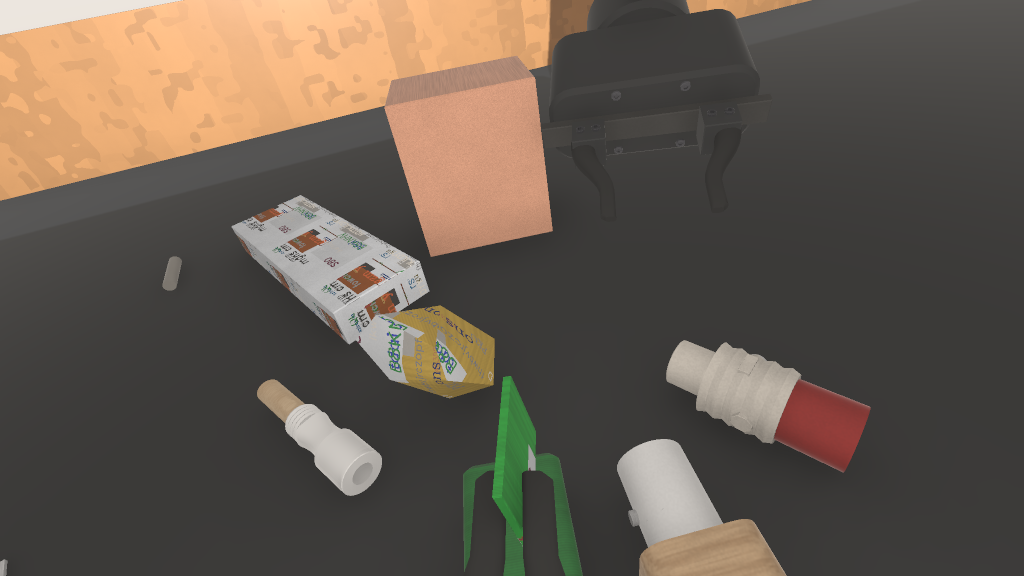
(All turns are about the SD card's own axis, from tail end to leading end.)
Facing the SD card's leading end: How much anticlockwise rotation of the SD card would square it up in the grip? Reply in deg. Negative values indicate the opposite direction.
17
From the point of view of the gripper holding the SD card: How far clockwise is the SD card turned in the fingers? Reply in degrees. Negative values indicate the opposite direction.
-17
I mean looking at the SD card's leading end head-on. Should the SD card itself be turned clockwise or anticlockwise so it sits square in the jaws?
Anticlockwise
